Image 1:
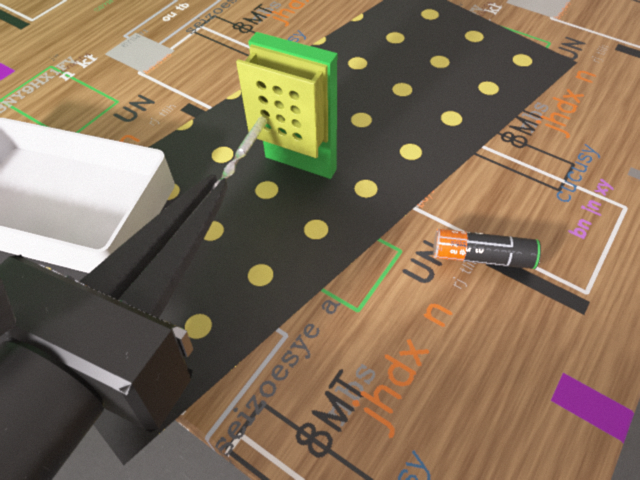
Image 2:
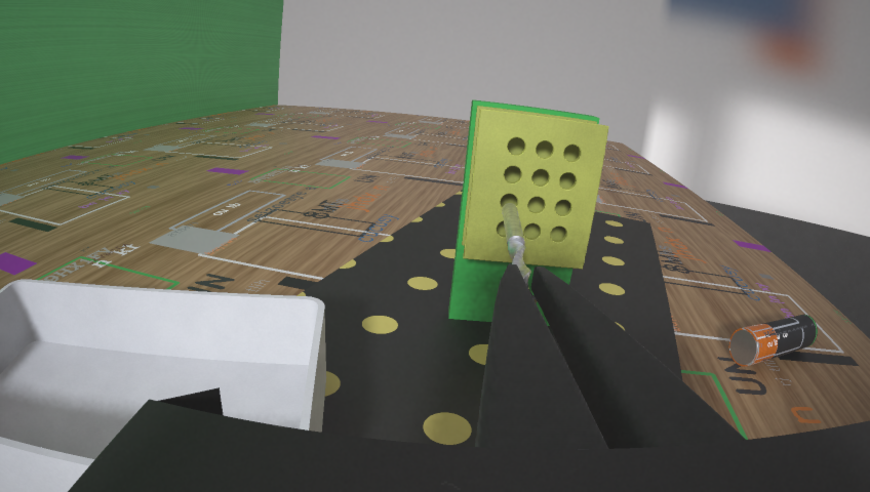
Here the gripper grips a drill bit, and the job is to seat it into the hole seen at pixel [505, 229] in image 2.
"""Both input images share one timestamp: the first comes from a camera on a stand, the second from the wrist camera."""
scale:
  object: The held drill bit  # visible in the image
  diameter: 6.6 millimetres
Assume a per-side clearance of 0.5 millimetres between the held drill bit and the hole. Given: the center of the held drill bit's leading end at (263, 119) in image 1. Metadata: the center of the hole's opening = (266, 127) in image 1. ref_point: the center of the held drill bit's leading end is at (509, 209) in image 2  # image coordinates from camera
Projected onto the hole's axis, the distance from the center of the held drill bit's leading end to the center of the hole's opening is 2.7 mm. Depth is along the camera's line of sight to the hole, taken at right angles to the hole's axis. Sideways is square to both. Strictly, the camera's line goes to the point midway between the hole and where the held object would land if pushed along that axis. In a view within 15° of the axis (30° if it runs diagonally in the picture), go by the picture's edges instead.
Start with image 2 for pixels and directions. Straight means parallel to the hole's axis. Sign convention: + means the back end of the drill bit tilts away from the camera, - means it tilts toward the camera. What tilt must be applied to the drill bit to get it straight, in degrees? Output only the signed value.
-6.1

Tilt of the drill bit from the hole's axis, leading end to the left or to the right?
Right

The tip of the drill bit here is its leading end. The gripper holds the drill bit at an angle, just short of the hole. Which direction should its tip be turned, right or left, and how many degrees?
Left, 5.4 degrees

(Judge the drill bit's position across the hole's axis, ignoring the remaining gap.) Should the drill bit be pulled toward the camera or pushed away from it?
pushed

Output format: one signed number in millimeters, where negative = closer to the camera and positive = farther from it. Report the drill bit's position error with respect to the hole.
-8.6

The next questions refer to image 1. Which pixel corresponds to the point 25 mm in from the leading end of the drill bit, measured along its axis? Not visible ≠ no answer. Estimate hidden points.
(246, 145)

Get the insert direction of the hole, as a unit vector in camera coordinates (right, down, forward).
[0.42, -0.75, 0.51]

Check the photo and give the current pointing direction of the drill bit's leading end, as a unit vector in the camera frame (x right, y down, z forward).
[0.44, -0.81, 0.38]

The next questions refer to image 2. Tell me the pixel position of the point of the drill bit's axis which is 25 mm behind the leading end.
(514, 236)

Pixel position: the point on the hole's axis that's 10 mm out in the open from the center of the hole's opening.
(508, 236)

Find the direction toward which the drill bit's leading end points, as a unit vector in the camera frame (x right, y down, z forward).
[0.06, -0.48, 0.88]

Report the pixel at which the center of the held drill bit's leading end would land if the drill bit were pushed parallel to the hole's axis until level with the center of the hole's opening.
(508, 207)

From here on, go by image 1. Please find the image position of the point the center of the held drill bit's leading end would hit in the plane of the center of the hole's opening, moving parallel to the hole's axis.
(265, 116)

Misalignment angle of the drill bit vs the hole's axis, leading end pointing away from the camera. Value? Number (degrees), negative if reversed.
-7.7

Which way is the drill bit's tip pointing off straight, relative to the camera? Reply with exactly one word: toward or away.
toward
